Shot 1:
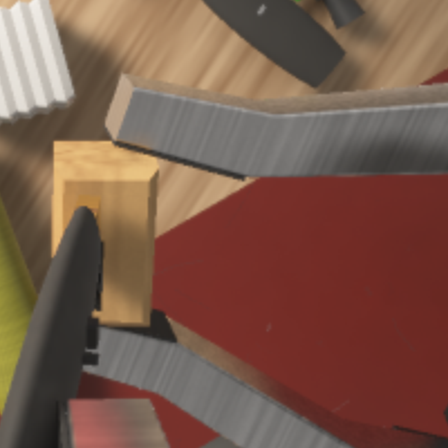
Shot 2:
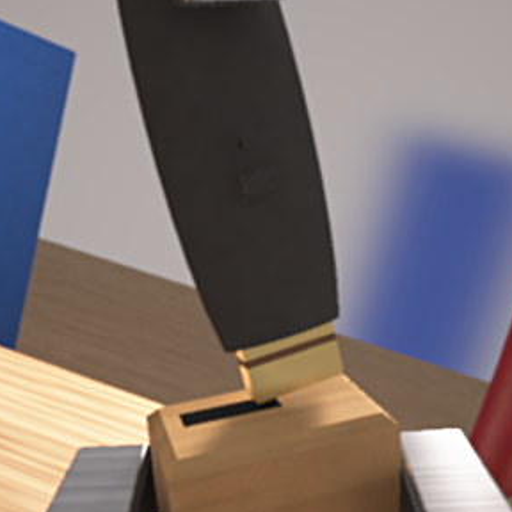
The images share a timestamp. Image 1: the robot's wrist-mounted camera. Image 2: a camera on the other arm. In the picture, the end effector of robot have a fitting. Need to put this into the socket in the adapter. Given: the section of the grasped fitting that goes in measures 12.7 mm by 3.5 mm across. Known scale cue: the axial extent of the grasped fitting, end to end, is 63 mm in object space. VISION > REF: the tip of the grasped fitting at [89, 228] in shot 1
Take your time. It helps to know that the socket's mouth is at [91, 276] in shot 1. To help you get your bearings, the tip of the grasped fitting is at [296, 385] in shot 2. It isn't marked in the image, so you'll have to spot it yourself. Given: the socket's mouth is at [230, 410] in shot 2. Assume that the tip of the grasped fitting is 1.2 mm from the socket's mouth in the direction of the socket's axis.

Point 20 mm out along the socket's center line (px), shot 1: [96, 337]
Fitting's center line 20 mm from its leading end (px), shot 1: [70, 298]
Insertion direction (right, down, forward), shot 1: [0.06, -0.38, 0.92]
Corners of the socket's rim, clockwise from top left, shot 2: [178, 414], [273, 394], [283, 406], [184, 427]
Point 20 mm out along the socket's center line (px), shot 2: [217, 260]
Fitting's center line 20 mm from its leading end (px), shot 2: [260, 241]
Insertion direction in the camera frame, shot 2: [0.06, 0.96, 0.27]
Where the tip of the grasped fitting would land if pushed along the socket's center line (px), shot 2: [297, 394]
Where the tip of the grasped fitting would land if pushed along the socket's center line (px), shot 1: [89, 225]
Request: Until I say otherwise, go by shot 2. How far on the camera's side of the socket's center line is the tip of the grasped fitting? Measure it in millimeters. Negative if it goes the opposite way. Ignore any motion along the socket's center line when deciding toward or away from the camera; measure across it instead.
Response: -3.1
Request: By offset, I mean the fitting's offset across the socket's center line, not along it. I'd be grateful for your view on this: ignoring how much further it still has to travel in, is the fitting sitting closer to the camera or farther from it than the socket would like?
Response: farther
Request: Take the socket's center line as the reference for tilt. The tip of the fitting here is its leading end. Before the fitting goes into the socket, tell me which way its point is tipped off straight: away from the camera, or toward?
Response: Toward
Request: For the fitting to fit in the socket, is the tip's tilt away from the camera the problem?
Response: No
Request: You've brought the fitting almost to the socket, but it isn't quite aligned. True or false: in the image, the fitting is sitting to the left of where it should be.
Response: False
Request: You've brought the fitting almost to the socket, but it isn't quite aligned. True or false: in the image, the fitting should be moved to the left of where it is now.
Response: True
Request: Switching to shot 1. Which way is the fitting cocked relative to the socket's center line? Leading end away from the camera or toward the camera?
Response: Toward
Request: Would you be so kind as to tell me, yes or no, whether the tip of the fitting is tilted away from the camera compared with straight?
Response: No
